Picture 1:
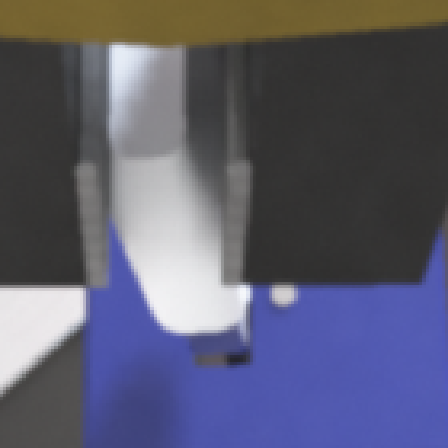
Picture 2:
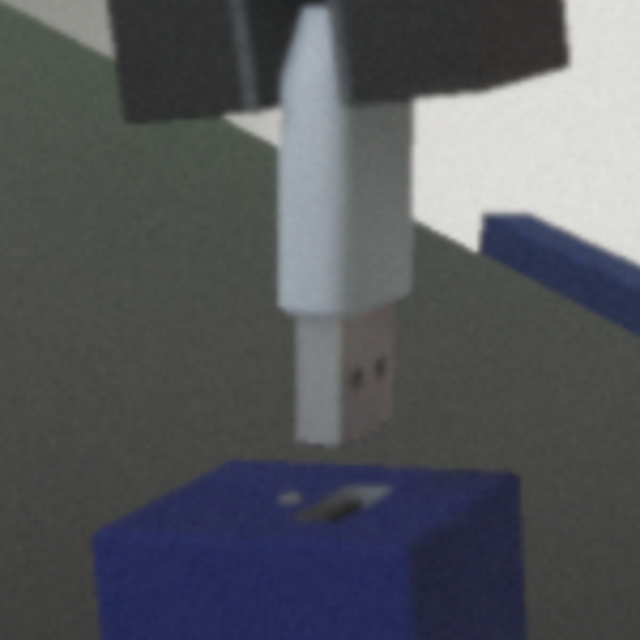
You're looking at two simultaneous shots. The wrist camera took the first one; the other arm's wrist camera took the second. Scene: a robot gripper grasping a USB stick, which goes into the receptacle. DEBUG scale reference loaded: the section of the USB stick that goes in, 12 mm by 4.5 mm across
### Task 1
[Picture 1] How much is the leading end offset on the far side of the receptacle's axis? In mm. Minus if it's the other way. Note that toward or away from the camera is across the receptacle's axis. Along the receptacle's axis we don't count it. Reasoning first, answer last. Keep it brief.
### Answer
Picture 1: leading end at (218, 285), receptacle at (221, 296)
Picture 2: leading end at (345, 432), receptacle at (343, 503)
Let g be the gap along the axis, d the offset away from picture 1's camera, and s the offset to the right in picture 1
s ≈ -0.1 mm
In picture 1 it looks 0.9 mm out along the axis: 0.36 g + 0.93 d = 0.9
In picture 2 it looks 6.5 mm out along the axis: 0.97 g - 0.23 d + 0.09 s = 6.5
Solving: g = 6.4 mm, d = -1.5 mm
Answer: -1.5
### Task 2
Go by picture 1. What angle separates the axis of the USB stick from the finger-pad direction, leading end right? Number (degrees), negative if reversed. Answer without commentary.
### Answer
8
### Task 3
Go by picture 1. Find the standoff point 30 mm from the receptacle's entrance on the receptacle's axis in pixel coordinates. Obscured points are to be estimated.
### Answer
(205, 145)
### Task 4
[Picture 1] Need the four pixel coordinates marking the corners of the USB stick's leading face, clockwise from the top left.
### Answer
(190, 219), (244, 215), (248, 353), (192, 356)
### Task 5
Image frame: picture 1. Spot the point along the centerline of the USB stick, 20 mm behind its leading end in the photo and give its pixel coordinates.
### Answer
(185, 188)
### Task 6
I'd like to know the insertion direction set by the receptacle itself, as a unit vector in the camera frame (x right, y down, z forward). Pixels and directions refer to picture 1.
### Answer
[0.09, 0.36, 0.93]
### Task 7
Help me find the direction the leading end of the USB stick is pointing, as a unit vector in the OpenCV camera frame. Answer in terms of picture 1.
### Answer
[0.17, 0.35, 0.92]
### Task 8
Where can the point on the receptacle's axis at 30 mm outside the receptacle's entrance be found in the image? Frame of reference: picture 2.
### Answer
(320, 171)
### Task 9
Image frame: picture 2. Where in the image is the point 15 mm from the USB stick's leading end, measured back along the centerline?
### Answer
(347, 268)
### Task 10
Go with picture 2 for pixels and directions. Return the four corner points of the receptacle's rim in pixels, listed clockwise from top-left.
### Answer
(289, 519), (346, 485), (394, 487), (339, 522)
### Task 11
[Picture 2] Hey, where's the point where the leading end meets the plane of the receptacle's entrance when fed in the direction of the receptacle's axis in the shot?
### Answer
(349, 499)
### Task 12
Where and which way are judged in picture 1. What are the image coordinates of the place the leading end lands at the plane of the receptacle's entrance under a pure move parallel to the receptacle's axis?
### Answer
(221, 312)
